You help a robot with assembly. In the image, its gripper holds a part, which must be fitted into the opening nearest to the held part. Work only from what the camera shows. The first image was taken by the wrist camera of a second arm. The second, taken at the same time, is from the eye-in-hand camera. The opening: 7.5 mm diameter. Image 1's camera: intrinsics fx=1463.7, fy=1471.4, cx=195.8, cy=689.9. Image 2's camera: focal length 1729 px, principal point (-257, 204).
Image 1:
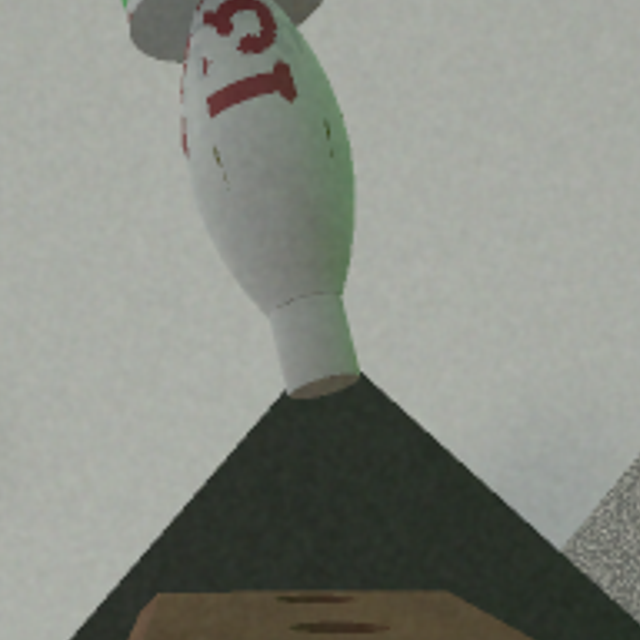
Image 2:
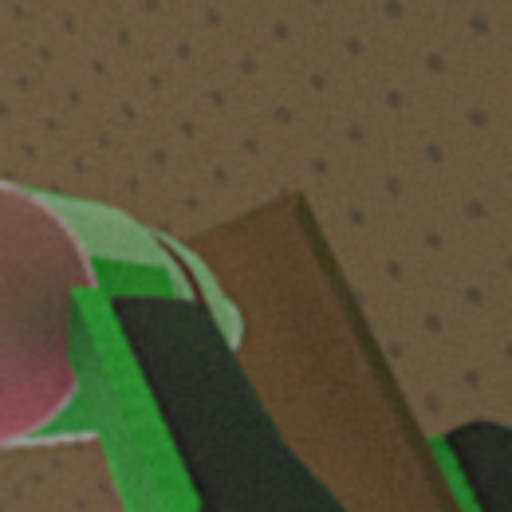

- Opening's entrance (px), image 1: (316, 599)
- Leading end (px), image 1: (324, 386)
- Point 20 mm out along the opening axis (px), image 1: (319, 365)
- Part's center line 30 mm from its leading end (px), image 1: (242, 58)
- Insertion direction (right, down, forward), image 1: [0.00, 0.99, 0.16]
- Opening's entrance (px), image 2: (207, 328)
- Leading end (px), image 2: (207, 327)
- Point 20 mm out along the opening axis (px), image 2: (208, 344)
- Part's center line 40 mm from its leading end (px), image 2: (39, 317)
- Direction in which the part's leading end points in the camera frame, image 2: [0.53, 0.08, 0.84]
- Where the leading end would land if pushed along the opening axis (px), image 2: (207, 314)
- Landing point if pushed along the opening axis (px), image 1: (322, 597)

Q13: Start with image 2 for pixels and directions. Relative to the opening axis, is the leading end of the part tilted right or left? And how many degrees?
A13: Right, 17°

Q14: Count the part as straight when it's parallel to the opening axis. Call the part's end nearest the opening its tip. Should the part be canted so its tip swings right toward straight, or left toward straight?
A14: Left

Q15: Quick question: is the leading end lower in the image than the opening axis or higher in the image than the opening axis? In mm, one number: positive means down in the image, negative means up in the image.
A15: -1

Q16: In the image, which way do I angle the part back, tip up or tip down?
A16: Tip up

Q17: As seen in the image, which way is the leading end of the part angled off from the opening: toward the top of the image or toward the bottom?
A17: bottom

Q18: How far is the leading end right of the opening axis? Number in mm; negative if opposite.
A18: 0
